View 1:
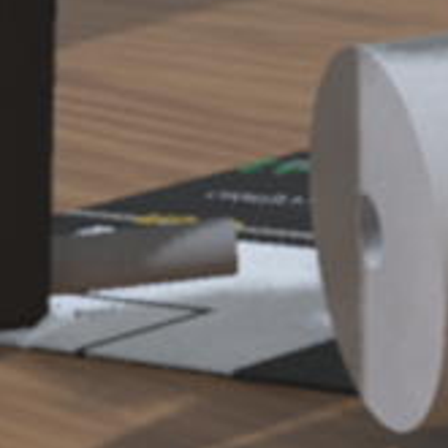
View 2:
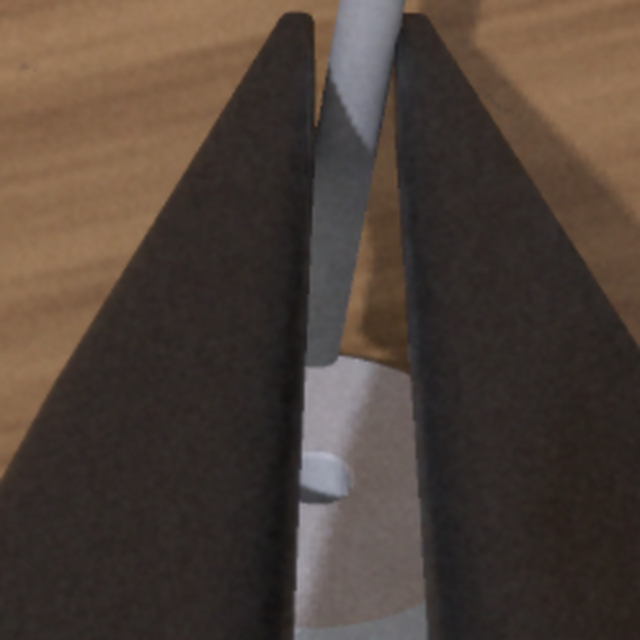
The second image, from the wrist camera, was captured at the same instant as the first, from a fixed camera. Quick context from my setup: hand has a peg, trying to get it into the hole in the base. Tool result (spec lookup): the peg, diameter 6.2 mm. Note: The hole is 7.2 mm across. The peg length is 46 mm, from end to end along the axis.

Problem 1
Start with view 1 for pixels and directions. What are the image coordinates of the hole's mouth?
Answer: (369, 231)
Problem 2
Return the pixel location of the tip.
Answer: (234, 246)
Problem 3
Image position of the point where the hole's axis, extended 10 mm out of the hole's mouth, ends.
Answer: (279, 244)
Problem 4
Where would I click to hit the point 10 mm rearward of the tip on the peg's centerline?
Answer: (139, 256)
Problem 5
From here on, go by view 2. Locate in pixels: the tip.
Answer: (308, 348)
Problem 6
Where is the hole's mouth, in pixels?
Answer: (316, 477)
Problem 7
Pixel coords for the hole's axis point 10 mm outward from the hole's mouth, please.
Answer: (314, 390)
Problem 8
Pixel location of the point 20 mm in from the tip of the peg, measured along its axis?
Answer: (341, 168)
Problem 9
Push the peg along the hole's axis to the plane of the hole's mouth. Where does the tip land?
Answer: (311, 481)
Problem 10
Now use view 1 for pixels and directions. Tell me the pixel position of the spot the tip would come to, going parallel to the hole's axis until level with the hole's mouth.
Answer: (370, 226)
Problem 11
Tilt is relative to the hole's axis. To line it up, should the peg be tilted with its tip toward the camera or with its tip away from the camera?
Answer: Tilt it 10° with its tip away from the camera.
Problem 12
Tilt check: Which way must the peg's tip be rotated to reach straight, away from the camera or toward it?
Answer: The tip must be rotated 10° away from the camera.
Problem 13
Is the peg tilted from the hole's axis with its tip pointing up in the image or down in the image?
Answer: down
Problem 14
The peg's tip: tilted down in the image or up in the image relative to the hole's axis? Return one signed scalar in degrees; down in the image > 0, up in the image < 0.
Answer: +2
